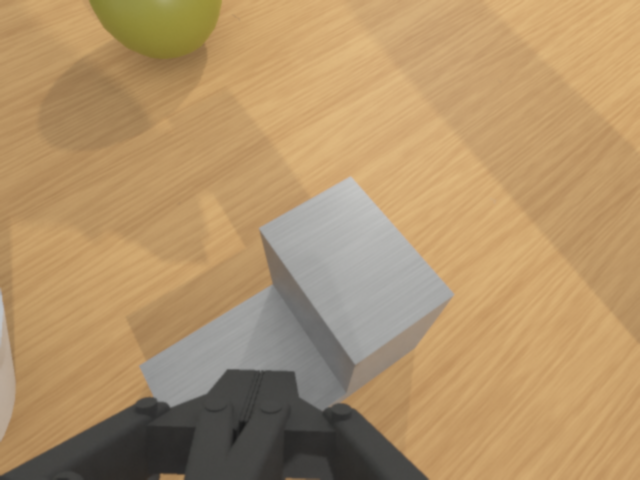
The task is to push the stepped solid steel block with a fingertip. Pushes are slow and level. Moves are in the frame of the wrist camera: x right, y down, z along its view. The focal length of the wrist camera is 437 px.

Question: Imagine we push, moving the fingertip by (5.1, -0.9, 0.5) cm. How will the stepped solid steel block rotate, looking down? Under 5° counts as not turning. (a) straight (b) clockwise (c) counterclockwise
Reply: c

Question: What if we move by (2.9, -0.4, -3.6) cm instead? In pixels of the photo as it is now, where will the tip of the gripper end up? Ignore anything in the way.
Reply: (387, 432)

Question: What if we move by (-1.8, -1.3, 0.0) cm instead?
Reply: (195, 340)

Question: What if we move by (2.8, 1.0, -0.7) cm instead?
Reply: (365, 438)

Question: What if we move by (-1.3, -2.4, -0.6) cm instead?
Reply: (206, 303)

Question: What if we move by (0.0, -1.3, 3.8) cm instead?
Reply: (275, 317)

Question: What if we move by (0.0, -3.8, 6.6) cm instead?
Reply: (281, 244)

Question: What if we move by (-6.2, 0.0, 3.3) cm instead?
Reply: (94, 356)
